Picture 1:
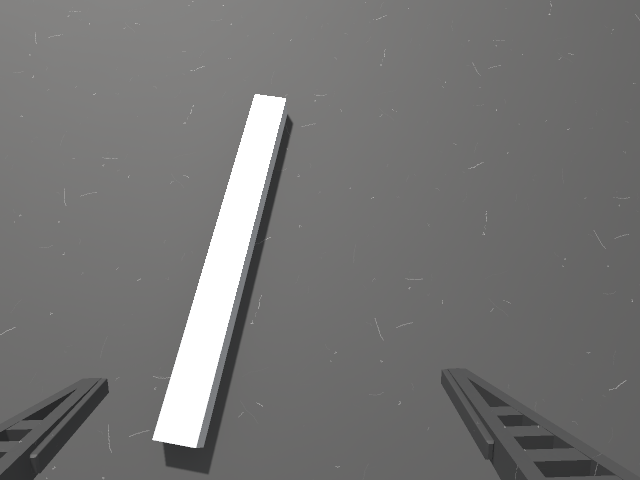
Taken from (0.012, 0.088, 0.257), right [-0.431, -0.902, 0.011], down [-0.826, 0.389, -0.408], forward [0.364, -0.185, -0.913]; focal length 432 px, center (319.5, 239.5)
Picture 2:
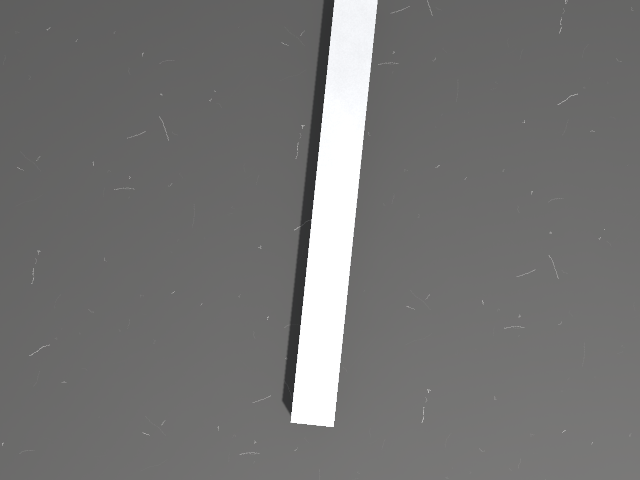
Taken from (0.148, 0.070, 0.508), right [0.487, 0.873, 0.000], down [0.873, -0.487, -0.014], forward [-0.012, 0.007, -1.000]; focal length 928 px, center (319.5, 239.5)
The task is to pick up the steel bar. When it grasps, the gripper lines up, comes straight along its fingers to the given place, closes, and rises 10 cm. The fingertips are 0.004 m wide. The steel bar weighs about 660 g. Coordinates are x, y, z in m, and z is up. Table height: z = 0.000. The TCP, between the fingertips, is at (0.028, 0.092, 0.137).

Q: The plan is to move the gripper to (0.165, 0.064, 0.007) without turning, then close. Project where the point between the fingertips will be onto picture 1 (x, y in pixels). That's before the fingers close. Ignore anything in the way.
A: (248, 189)

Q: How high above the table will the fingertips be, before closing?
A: 0.007 m

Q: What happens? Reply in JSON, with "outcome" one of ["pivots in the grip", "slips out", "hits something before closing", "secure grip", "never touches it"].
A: {"outcome": "pivots in the grip"}

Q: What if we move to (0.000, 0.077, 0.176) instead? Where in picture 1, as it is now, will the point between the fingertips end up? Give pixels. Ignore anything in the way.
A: (401, 474)

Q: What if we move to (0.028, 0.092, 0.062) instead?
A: (290, 400)

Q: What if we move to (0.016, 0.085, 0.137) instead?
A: (317, 412)

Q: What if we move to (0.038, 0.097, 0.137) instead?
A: (241, 354)

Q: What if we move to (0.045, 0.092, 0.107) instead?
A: (261, 344)

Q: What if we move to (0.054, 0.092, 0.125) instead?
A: (247, 307)

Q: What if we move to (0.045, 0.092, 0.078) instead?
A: (271, 357)

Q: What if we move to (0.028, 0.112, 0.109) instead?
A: (224, 418)
